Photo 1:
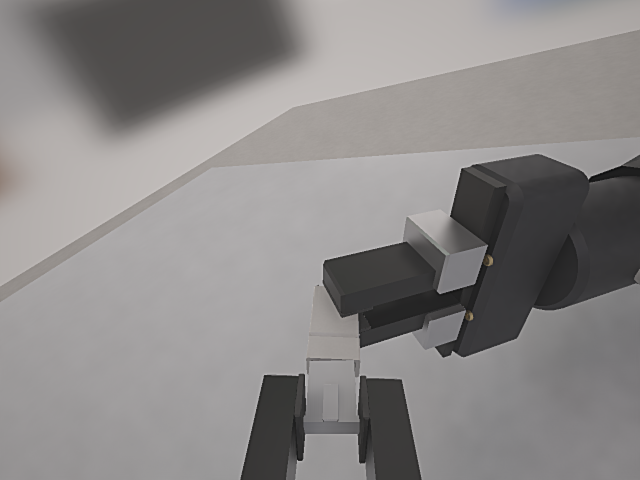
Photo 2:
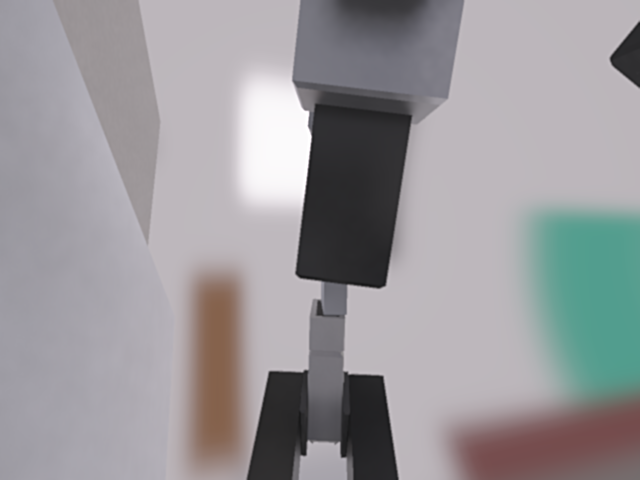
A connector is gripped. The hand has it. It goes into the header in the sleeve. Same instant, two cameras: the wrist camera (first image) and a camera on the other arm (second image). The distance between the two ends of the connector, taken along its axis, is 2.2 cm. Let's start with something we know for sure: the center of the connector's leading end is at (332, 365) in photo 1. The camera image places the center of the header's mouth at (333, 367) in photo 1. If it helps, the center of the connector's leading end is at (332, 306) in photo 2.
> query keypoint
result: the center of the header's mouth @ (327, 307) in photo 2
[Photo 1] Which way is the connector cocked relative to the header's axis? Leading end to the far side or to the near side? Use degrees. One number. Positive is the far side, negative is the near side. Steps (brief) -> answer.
Leading end at (332, 365)
20 mm back along its center line: (331, 422)
If it were straight, that would be at (330, 422)
The difference has a component of 0.5 px to the far side
At about 1.67 px/mm, that's 0.5 / 1.67 = 0.3 mm
Its rear end leans asin(0.3 / 20) = 1° that way, so its leading end points to the near side
So: -1
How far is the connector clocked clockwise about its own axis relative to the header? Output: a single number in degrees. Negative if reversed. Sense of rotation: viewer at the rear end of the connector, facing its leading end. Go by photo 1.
-5
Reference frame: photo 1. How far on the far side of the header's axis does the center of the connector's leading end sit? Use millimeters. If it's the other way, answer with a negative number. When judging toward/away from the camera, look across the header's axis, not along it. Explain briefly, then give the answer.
Photo 1: leading end at (332, 365), header at (333, 367)
Photo 2: leading end at (332, 306), header at (327, 307)
Let g be the gap along the axis, d the offset away from photo 1's camera, and s the offset to the right in photo 1
s ≈ -0.2 mm
In photo 1 it looks -0.6 mm out along the axis: 0.82 g + 0.57 d = -0.6
In photo 2 it looks 1.6 mm across the axis (right is positive): -1.0 d - 0.01 s = 1.6
Solving: g = 0.4 mm, d = -1.6 mm
So: -1.6
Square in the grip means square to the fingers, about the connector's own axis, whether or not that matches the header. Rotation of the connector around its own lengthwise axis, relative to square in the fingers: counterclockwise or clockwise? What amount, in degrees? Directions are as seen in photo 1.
counterclockwise, 5°
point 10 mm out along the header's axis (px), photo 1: (332, 393)
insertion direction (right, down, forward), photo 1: [0.06, -0.57, 0.82]
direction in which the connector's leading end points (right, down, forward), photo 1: [0.04, -0.58, 0.81]
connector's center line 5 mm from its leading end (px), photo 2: (333, 291)
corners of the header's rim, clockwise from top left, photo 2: (317, 300), (338, 300), (339, 316), (315, 316)
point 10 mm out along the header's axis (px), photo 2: (328, 276)
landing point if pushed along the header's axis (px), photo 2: (332, 307)
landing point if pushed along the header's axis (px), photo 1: (332, 364)
